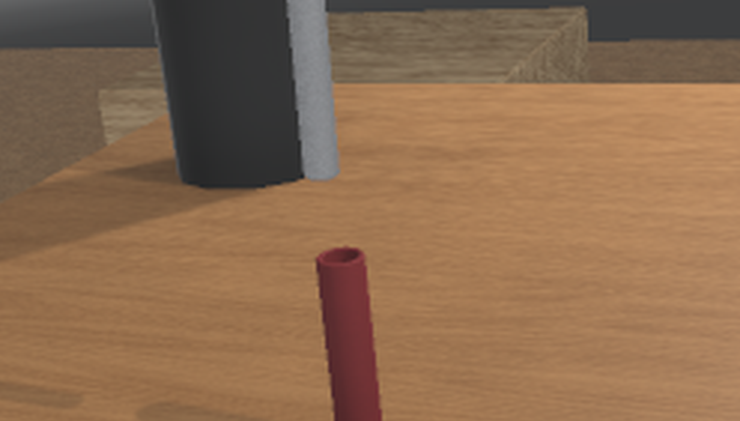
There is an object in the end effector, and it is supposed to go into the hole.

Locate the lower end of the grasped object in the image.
(322, 176)
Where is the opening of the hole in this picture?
(340, 255)
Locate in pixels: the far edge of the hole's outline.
(339, 249)
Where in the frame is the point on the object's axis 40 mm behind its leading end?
(307, 19)
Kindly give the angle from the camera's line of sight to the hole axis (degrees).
69°
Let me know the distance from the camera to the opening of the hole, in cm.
33.0 cm
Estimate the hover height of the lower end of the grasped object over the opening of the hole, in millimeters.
22.3 mm
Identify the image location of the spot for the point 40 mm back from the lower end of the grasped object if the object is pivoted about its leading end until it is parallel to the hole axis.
(304, 18)
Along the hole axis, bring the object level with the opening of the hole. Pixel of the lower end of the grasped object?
(331, 258)
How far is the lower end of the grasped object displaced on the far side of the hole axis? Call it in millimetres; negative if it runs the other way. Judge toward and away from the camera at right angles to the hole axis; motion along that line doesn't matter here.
-1.5
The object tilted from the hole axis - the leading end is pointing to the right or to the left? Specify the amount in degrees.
Left, 1°
